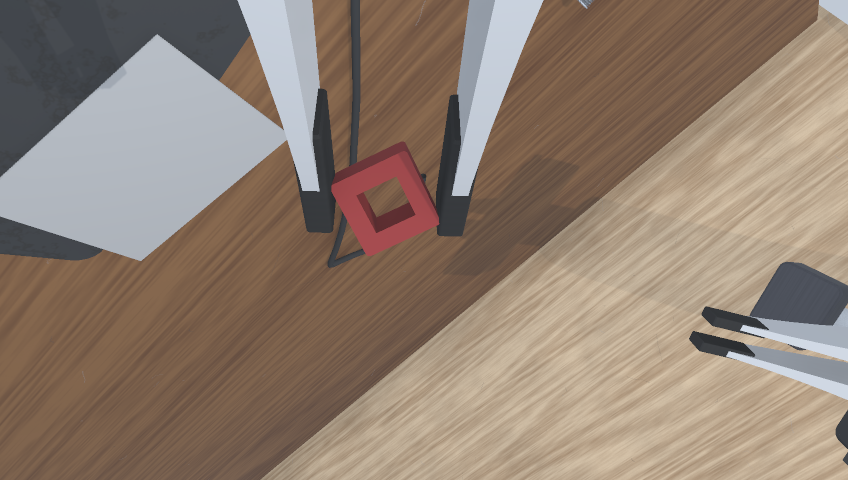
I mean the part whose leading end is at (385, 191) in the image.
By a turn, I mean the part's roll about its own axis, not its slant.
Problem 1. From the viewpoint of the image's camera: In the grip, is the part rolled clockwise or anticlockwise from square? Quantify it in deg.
Anticlockwise, 28 degrees
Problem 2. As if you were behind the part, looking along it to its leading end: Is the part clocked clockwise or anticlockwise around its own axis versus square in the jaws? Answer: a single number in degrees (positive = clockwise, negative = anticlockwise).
-28
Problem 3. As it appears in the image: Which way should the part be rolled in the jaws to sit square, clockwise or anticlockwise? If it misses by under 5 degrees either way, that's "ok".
Clockwise
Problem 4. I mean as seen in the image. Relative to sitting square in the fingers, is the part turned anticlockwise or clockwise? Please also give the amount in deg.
Anticlockwise, 28 degrees
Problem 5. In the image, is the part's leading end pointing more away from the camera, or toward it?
Away
